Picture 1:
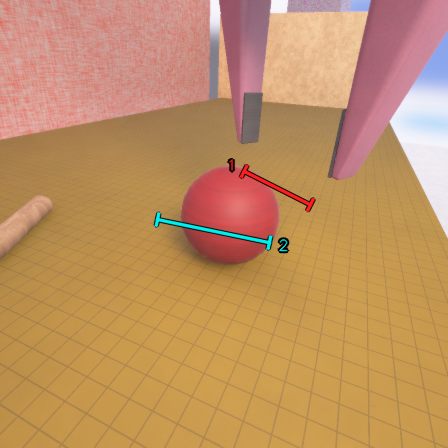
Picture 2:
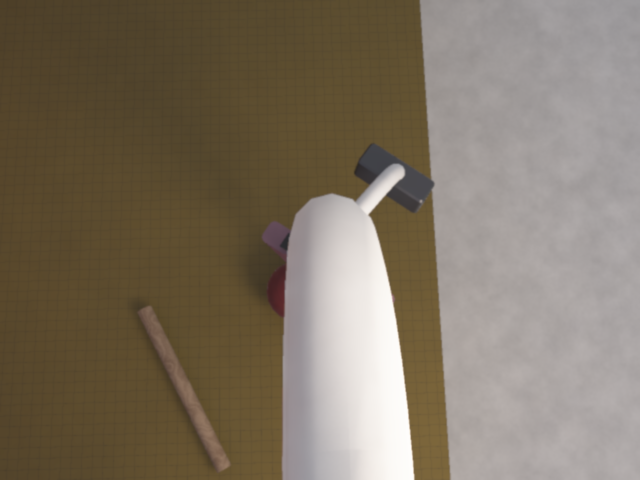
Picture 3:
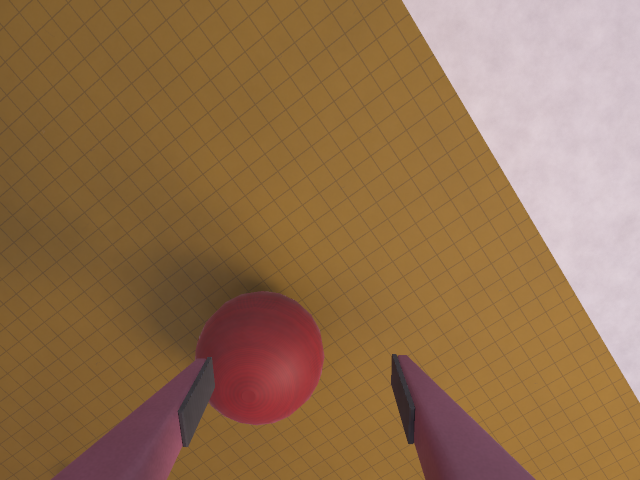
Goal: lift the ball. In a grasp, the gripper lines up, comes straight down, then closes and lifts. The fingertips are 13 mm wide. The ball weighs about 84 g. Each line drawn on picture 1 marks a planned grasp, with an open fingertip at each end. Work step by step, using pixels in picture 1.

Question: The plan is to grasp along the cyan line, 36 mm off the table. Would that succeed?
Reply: Open fingertips: (157, 219) and (269, 242)
Way in: clear.
The fingers overlap it by 17 mm from their tips.
They meet a corner or a slope.
That's too steep for friction to hold.
Answer: No.
